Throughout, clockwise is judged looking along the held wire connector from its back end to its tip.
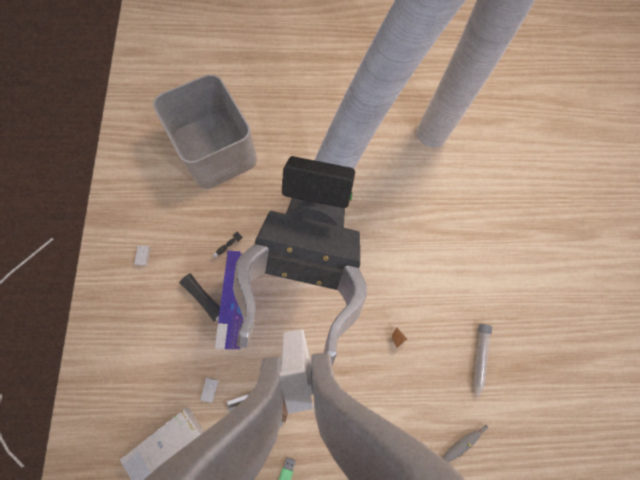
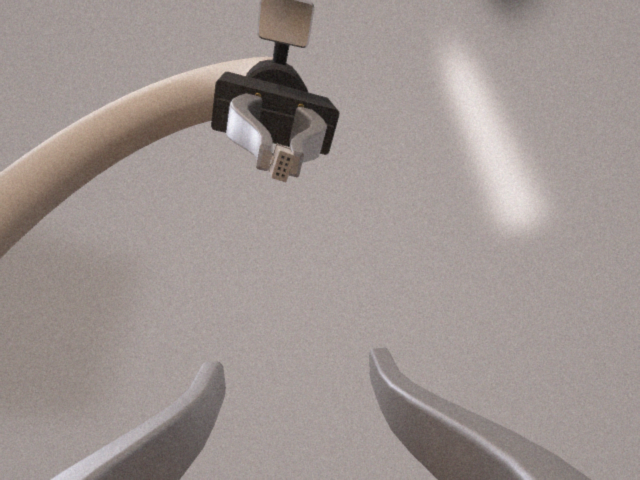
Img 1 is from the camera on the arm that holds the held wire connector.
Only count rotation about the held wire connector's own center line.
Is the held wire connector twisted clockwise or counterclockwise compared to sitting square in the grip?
Counterclockwise
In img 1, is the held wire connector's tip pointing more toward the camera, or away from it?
Away
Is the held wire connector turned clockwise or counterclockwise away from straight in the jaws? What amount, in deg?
Counterclockwise, 6.5°
